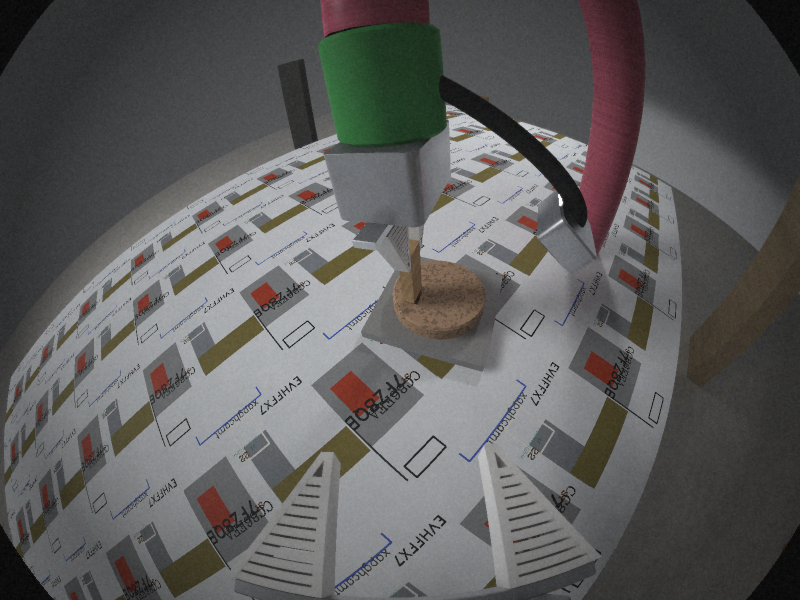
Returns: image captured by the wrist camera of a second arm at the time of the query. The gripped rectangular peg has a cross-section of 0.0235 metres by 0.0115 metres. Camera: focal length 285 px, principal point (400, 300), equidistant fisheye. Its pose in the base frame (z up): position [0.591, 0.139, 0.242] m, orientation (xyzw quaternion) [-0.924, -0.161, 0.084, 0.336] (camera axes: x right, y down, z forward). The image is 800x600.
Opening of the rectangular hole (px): (414, 293)
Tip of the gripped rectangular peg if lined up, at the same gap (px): (414, 289)
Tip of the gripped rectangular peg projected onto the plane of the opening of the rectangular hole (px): (412, 297)
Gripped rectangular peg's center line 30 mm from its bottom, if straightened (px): (412, 271)
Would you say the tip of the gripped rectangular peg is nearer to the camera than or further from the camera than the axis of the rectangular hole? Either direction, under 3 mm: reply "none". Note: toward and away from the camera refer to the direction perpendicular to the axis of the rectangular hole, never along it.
Nearer
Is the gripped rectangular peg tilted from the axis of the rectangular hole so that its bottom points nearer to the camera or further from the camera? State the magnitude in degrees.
Nearer, 1 deg
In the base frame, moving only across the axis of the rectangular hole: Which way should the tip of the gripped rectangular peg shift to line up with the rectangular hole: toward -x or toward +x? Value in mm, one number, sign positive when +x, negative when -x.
+0.3
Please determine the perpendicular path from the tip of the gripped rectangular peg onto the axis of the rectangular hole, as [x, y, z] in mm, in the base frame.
[0.3, 5.8, 0.0]
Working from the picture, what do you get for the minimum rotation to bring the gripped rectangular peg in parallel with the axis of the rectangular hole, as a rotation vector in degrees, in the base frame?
[0, 3, 0]
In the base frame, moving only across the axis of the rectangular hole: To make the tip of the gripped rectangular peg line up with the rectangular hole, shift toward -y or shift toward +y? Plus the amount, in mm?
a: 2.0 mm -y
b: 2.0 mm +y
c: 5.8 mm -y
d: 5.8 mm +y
d
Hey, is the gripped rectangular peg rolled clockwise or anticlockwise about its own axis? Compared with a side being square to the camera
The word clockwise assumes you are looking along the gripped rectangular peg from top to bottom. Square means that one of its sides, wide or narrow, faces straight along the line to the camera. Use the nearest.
Clockwise
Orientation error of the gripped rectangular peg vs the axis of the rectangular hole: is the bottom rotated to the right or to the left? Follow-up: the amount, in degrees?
Right, 3 deg
